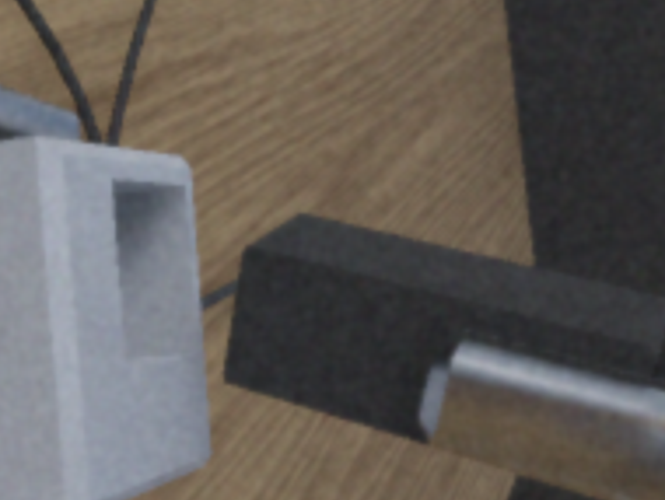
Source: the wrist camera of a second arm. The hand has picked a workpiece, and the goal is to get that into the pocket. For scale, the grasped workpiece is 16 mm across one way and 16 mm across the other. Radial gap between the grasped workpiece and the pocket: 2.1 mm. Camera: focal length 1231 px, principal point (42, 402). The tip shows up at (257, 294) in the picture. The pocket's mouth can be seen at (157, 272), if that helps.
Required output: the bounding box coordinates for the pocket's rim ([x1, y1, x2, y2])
[111, 178, 197, 370]

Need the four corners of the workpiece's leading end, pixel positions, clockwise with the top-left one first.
(242, 248), (290, 218), (269, 334), (222, 373)

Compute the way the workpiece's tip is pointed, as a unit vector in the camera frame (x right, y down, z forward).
[-0.86, -0.29, 0.43]

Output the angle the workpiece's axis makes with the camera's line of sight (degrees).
73

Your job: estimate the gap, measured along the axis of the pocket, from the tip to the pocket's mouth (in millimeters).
9.6

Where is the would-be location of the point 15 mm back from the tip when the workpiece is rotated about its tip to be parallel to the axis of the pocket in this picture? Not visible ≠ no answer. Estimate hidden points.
(391, 284)

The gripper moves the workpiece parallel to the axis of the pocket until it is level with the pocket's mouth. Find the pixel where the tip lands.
(178, 300)

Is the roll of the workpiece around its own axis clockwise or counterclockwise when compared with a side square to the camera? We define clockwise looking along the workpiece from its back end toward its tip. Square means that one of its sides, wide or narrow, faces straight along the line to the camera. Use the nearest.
Counterclockwise

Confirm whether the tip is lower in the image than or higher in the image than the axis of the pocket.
Lower

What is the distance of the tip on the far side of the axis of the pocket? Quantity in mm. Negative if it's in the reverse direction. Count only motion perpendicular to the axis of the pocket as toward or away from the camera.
5.3

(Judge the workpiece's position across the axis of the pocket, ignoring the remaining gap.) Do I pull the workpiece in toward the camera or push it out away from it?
Pull it in toward the camera, 5.3 mm.

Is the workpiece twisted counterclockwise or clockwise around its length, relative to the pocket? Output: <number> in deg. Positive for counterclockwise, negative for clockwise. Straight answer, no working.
14

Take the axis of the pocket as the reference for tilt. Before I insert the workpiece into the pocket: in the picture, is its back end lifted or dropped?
Dropped

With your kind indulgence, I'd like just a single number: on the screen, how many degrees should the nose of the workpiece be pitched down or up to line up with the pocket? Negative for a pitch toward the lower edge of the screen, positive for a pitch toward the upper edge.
-19°

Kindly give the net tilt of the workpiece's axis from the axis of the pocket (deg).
19
